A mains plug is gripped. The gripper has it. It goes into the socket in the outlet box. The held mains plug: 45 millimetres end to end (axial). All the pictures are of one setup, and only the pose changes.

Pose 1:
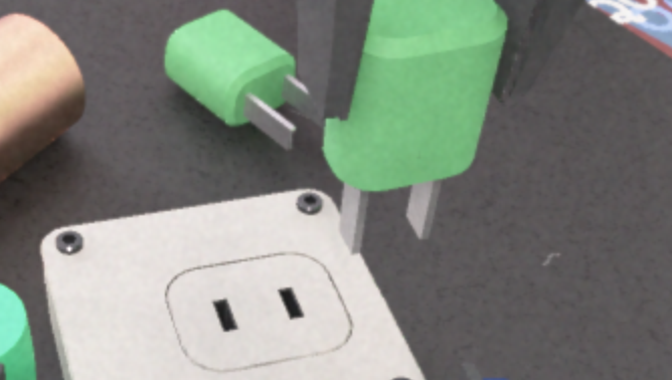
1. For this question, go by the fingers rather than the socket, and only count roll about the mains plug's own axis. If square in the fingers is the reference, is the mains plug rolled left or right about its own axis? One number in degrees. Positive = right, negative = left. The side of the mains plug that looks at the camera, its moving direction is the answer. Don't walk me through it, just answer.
0
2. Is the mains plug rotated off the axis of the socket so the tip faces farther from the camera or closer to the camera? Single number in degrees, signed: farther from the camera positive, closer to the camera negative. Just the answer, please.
1
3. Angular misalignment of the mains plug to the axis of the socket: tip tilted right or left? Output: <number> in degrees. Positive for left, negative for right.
-3
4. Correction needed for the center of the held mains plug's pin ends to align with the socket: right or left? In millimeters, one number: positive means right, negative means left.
-19.5
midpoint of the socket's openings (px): (258, 309)
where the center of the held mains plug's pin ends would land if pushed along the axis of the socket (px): (367, 297)
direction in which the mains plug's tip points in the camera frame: [0.01, 0.62, 0.78]

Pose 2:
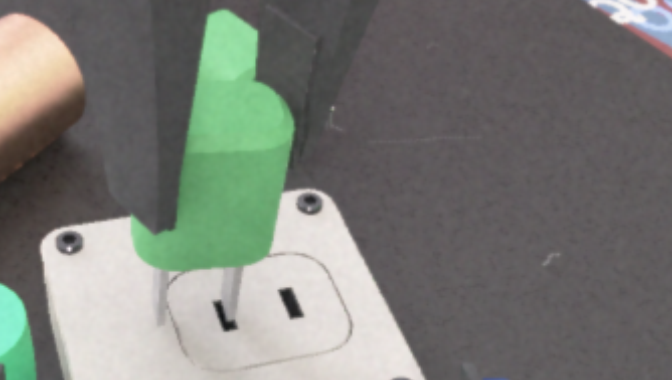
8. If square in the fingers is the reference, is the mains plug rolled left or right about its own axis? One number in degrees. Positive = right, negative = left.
-29
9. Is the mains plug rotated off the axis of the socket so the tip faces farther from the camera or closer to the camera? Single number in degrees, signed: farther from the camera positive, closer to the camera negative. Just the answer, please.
-1
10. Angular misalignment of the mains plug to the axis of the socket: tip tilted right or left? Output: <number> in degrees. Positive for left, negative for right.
3
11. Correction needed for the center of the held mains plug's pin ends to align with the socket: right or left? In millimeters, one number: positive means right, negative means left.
11.8
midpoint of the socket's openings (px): (258, 309)
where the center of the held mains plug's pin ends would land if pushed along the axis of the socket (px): (192, 317)
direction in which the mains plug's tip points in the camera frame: [-0.09, 0.64, 0.76]

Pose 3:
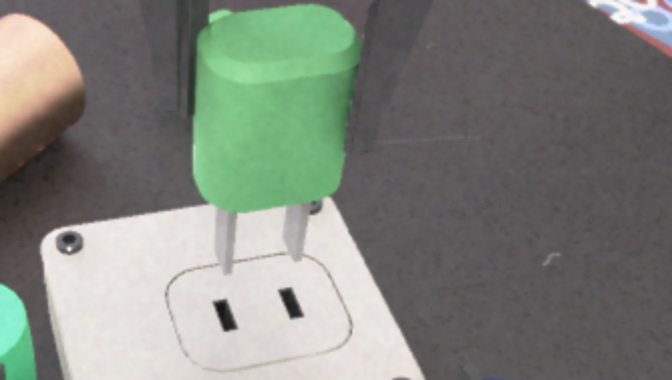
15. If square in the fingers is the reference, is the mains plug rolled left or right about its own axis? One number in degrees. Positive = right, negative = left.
31
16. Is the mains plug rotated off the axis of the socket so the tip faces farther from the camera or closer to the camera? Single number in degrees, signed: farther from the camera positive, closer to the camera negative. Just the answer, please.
0
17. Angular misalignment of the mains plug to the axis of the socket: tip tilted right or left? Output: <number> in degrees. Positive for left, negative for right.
0
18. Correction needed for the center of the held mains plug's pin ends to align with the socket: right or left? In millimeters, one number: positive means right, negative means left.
1.2
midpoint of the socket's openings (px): (258, 309)
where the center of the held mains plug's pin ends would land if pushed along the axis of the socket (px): (252, 301)
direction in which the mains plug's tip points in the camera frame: [-0.04, 0.63, 0.77]

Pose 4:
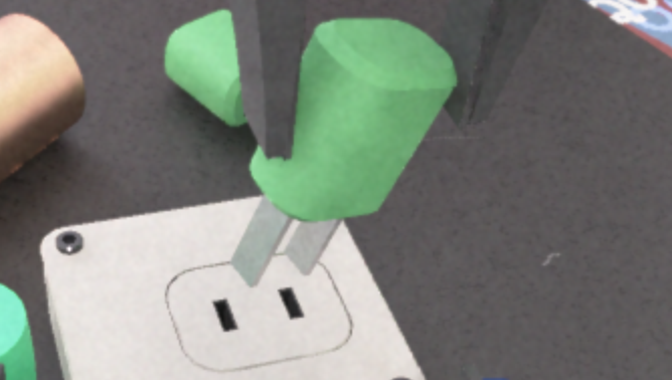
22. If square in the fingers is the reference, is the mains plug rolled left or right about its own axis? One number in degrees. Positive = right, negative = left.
19
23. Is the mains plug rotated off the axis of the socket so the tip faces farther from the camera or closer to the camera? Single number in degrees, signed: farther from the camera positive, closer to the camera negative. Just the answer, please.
-9
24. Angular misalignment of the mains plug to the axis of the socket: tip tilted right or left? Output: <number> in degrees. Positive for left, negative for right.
18
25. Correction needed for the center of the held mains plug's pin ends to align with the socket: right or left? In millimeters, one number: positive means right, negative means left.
-1.2
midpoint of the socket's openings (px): (258, 309)
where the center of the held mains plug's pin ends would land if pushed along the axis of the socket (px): (263, 319)
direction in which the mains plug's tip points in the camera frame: [-0.36, 0.67, 0.65]

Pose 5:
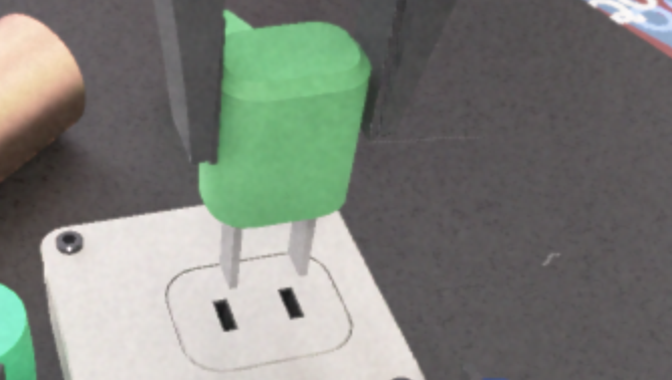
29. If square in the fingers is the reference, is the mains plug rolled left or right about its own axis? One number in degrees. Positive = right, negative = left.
0
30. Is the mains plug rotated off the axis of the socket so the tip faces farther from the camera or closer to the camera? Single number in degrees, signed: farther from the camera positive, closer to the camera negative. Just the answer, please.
0
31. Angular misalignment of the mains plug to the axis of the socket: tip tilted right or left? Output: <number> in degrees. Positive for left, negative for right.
0
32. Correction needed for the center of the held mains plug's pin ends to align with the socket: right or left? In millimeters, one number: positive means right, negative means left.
0.0
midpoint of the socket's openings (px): (258, 309)
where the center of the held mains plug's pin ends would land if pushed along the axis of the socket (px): (258, 309)
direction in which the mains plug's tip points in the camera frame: [-0.04, 0.63, 0.77]

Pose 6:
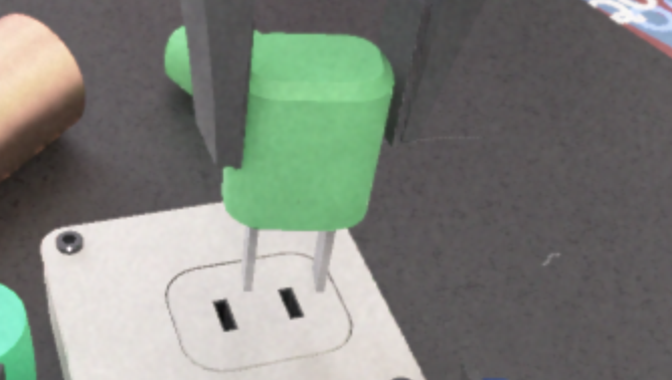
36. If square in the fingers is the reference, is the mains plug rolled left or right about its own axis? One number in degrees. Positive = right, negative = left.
-14
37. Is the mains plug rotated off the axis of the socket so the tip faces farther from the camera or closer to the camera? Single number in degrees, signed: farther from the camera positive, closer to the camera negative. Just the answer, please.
-3
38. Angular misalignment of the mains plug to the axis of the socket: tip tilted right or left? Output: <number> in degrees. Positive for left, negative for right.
0
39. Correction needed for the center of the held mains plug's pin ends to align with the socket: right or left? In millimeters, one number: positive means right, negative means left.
-3.6
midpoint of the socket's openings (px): (258, 309)
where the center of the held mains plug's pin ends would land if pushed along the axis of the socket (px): (277, 311)
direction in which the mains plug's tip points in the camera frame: [-0.05, 0.66, 0.75]

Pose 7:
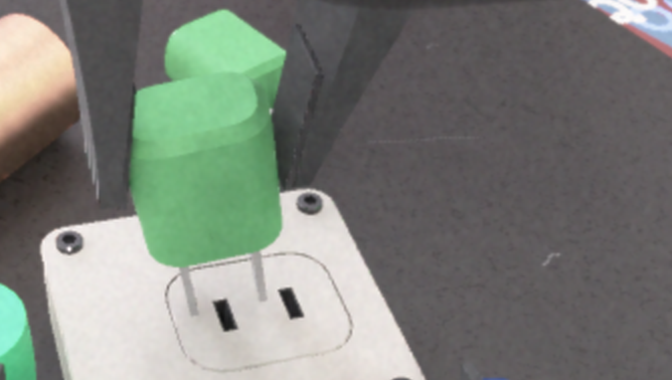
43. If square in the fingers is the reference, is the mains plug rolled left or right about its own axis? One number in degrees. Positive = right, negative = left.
-7
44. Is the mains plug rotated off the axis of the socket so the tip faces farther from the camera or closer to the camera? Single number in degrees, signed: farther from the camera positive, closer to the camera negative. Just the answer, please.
4
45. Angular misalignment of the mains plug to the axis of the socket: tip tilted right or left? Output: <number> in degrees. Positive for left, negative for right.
-10
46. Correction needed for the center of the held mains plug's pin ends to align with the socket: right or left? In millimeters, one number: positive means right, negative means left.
6.0
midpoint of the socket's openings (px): (258, 309)
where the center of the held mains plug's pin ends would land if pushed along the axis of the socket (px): (226, 302)
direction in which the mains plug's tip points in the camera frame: [0.13, 0.59, 0.80]

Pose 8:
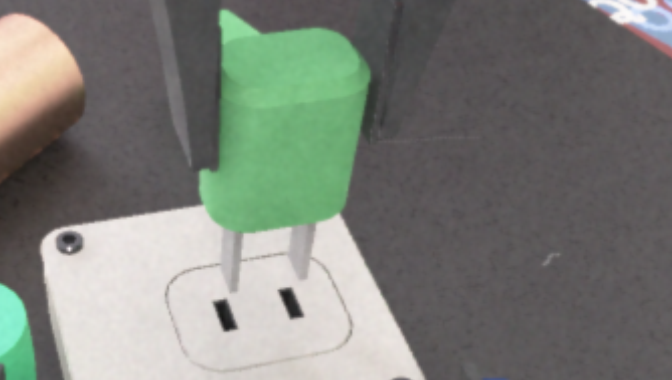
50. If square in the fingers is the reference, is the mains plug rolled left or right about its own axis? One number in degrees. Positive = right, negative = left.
0
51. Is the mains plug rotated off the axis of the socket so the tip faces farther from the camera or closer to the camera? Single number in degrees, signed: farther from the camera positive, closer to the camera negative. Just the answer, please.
0
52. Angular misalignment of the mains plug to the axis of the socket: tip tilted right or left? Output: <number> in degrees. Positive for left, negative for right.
0
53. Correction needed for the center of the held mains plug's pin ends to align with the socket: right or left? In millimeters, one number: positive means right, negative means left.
-0.1
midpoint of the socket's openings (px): (258, 309)
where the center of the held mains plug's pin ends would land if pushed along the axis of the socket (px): (259, 308)
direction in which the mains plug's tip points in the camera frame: [-0.04, 0.63, 0.77]
